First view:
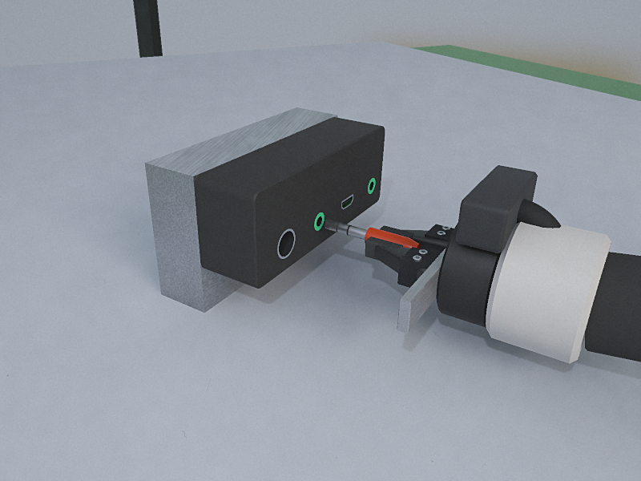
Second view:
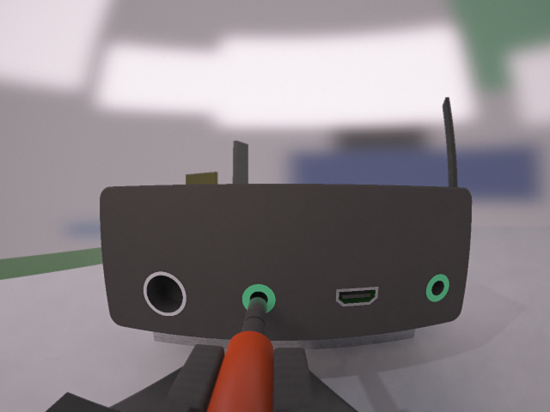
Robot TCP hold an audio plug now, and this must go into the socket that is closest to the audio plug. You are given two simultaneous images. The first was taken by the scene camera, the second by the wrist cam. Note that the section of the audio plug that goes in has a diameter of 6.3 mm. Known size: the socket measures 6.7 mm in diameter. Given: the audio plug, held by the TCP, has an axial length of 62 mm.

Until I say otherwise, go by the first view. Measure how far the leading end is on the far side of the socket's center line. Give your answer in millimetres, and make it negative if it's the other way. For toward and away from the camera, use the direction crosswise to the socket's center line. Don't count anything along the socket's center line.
0.0
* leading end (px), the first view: x=326, y=223
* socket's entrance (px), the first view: x=319, y=221
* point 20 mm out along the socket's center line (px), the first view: x=346, y=229
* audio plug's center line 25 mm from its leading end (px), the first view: x=361, y=233
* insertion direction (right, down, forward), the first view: [-0.85, -0.26, 0.45]
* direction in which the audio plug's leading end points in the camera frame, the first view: [-0.85, -0.26, 0.45]
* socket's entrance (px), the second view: x=258, y=299
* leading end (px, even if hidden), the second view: x=257, y=304
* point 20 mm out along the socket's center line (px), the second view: x=254, y=323
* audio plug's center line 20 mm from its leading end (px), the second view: x=253, y=331
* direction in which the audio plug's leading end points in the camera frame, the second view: [0.00, -0.02, 1.00]
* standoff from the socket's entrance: 5.0 mm
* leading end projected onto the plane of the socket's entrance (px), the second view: x=258, y=299
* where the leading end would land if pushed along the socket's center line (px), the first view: x=319, y=221
